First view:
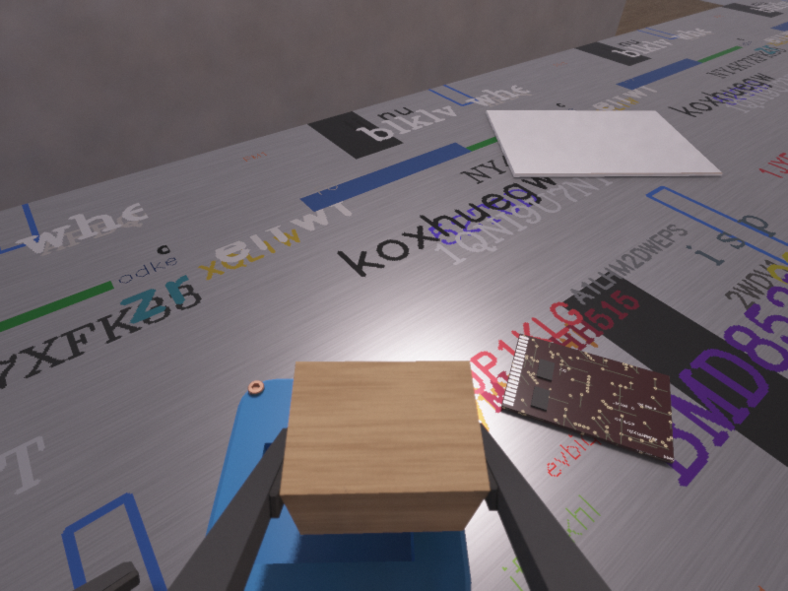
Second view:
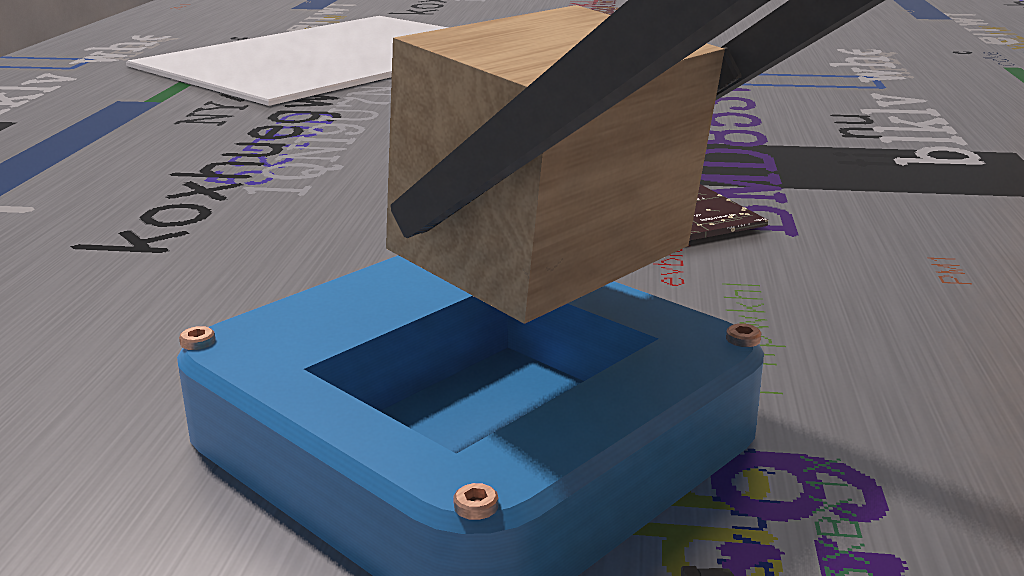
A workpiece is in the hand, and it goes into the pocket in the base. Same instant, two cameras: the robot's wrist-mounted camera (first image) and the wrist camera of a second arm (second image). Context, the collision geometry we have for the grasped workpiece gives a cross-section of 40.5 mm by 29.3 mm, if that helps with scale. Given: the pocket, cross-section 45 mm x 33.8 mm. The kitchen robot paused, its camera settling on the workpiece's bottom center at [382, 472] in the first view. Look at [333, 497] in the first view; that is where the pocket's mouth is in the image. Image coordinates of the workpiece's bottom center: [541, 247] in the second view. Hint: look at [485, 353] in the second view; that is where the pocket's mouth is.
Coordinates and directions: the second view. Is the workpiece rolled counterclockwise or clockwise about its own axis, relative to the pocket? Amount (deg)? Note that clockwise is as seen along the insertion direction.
counterclockwise, 1 degree
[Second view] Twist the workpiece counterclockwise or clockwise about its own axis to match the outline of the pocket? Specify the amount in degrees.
clockwise, 1 degree
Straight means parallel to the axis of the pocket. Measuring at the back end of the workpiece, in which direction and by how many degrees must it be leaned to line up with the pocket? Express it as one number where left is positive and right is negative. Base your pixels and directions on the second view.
+5°
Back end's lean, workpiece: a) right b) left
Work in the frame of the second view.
a
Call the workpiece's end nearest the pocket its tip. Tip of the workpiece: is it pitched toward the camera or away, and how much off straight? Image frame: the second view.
Away, 4°
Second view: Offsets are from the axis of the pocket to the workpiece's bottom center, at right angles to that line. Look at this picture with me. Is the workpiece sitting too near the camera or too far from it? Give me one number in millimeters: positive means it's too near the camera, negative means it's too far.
-11 mm
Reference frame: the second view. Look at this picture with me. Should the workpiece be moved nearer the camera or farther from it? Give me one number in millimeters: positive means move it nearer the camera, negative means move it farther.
+11 mm
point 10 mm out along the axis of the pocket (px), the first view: [330, 481]
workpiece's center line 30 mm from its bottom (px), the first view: [384, 426]
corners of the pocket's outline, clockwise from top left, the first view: [264, 443], [409, 441], [414, 561], [241, 564]
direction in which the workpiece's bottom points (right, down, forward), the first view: [-0.04, 0.63, 0.78]
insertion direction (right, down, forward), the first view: [-0.02, 0.71, 0.70]
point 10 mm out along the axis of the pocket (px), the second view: [484, 295]
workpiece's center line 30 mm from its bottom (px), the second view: [562, 64]
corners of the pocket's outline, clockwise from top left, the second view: [303, 369], [507, 280], [659, 338], [456, 453]
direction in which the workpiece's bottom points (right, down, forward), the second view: [-0.09, 0.88, 0.47]
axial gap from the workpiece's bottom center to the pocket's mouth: 14 mm
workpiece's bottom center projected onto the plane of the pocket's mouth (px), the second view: [541, 322]
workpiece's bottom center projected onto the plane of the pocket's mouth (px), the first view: [381, 493]
